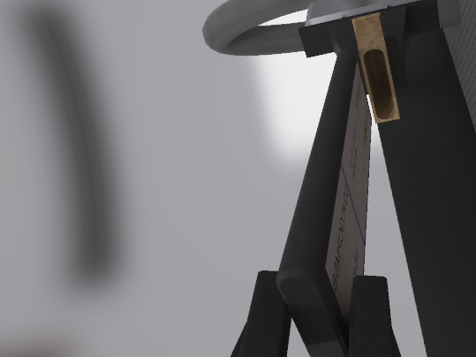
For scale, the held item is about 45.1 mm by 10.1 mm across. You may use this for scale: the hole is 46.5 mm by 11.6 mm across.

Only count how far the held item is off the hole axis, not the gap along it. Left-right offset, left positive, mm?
13 mm

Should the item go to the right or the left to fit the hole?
It should go to the right.

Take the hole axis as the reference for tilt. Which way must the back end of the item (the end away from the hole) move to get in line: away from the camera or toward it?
Away from the camera

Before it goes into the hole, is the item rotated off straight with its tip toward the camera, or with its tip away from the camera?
It's rotated with its tip away from the camera.

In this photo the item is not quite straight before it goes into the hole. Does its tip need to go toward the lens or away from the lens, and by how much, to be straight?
Toward the lens, 4°

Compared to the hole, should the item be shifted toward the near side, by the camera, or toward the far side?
Toward the far side, 10 mm.

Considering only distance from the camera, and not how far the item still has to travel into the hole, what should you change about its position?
Move it farther from the camera

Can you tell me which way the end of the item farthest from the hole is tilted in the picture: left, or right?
Left

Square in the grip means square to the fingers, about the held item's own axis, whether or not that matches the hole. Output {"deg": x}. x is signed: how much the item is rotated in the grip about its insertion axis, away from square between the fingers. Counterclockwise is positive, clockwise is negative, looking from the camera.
{"deg": 17}
